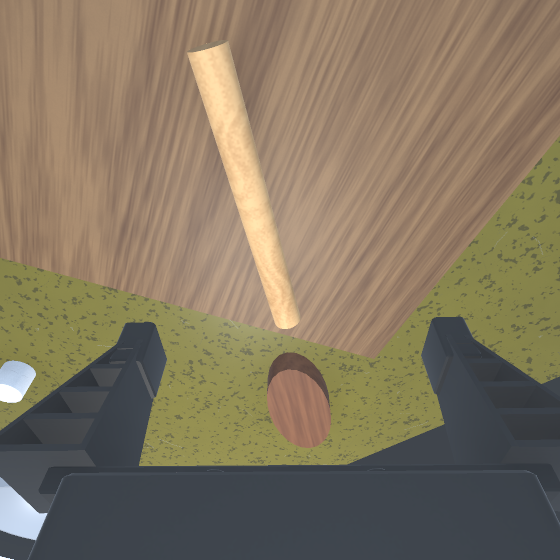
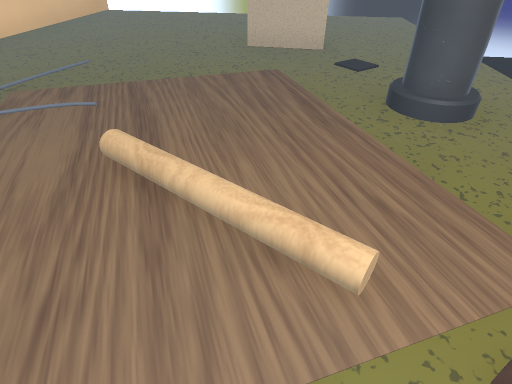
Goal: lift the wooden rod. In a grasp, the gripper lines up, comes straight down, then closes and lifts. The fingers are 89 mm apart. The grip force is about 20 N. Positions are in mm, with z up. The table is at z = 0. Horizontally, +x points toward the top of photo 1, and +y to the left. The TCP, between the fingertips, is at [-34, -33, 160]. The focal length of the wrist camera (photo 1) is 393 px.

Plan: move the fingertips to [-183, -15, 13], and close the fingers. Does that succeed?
No.

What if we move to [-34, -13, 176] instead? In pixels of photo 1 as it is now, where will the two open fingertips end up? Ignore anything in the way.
[85, 382] and [376, 378]

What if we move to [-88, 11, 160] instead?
[82, 426] and [290, 424]

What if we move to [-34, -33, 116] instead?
[186, 265] and [397, 260]

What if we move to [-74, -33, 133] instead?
[192, 357] and [388, 354]
